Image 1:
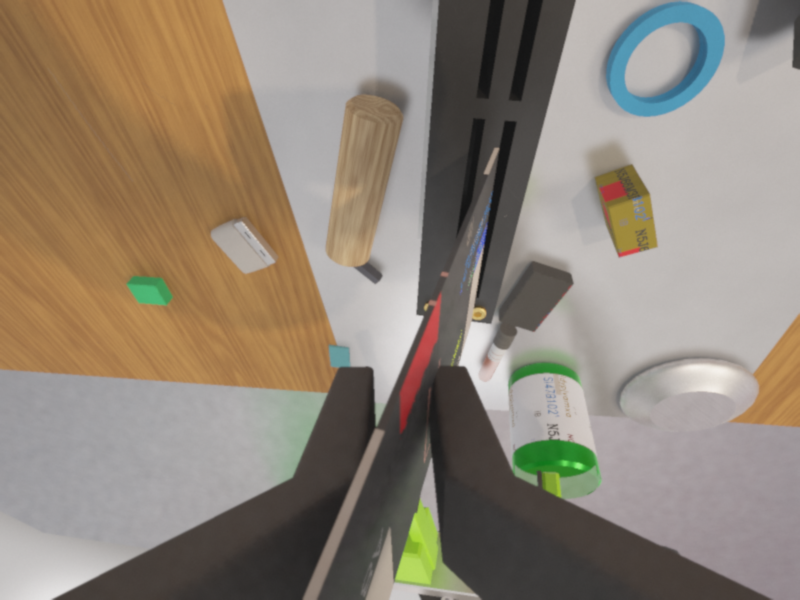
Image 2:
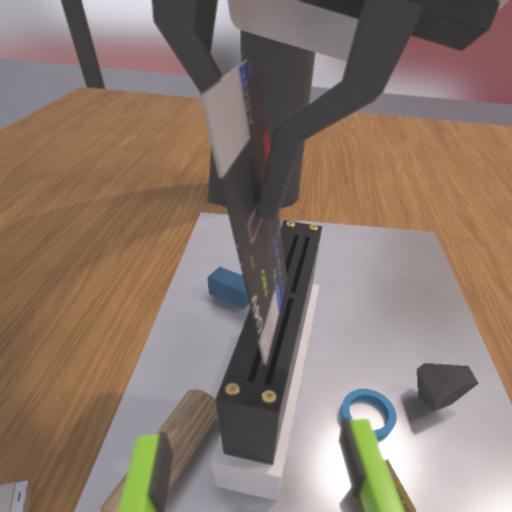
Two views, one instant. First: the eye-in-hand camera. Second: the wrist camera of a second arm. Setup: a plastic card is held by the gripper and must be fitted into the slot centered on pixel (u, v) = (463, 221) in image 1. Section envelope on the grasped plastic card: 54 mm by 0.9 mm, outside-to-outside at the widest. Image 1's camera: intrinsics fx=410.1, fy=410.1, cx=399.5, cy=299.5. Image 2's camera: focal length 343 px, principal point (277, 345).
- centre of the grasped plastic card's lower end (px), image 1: (480, 251)
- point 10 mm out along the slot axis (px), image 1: (462, 242)
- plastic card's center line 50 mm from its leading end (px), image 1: (426, 415)
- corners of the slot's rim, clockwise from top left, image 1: (473, 118), (485, 119), (456, 295), (447, 294)
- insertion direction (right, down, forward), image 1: [0.14, -0.68, 0.72]
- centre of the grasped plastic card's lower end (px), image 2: (276, 317)
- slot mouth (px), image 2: (265, 333)
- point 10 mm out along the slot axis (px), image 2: (266, 318)
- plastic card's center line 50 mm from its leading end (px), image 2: (257, 205)
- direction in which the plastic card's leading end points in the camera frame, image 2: [0.13, 0.69, 0.72]
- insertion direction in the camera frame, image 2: [-0.05, 0.65, 0.75]
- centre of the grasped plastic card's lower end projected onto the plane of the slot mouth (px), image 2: (275, 336)
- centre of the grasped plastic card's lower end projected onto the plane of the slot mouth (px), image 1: (480, 224)
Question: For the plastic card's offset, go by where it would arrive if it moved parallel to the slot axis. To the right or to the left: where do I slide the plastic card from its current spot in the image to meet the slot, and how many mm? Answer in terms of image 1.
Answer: To the left, 4.8 mm
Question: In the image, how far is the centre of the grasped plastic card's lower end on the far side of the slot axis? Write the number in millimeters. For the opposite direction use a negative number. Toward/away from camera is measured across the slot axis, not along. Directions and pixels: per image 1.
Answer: 1.0
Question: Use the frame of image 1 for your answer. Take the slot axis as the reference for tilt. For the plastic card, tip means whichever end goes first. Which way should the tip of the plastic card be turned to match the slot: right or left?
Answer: Left
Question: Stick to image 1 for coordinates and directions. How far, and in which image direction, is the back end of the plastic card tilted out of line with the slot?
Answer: 10.6° to the left
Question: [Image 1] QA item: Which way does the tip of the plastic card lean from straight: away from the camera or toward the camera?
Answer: The tip leans 2.0° away from the camera.
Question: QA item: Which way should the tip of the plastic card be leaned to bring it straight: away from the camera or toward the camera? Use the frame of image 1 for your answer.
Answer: The tip should be leaned 2.0° toward the camera.
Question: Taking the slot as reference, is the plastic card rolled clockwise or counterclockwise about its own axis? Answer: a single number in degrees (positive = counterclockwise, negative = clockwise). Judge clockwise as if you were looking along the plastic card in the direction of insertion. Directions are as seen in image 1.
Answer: 1.9
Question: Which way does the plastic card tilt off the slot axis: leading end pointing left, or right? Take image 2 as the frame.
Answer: right
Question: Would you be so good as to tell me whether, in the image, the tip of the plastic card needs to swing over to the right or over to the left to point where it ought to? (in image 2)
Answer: It needs to swing 10.5° over to the left.
